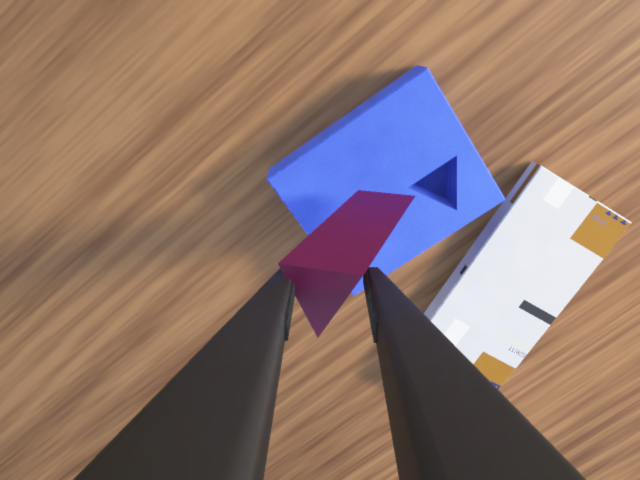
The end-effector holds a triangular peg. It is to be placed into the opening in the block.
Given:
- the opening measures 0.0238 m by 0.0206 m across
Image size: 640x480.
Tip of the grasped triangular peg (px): (385,209)
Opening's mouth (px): (440,184)
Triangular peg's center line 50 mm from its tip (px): (353,250)
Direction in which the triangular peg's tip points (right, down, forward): [0.31, -0.31, 0.90]
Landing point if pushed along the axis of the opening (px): (380,199)

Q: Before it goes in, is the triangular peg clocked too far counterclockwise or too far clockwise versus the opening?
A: clockwise

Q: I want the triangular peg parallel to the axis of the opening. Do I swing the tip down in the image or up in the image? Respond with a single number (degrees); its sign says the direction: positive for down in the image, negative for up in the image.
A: -1

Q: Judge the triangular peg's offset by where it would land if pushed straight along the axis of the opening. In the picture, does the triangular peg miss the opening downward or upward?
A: It misses downward in the picture.

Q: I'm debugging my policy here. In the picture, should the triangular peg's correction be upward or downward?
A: Upward

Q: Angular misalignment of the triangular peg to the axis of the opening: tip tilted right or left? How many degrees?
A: Right, 20°

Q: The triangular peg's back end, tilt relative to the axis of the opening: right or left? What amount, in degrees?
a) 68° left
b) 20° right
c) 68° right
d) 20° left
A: d

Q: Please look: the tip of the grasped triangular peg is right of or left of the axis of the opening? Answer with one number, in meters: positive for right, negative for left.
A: -0.025

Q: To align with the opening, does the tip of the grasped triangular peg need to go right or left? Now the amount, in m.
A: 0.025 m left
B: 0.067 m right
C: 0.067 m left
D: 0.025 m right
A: D
